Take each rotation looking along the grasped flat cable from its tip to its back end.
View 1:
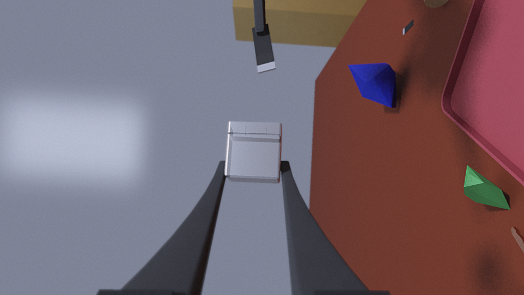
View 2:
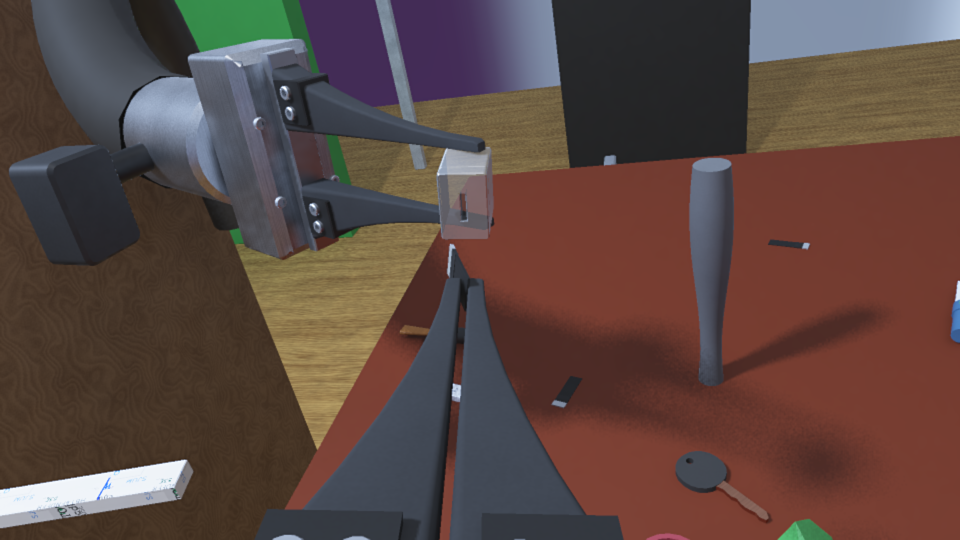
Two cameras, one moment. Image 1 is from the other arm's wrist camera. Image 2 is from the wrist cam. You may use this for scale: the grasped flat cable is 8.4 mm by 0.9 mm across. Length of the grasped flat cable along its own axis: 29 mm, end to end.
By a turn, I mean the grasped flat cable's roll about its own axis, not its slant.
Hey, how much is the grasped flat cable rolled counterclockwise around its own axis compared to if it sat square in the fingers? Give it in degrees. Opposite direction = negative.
5
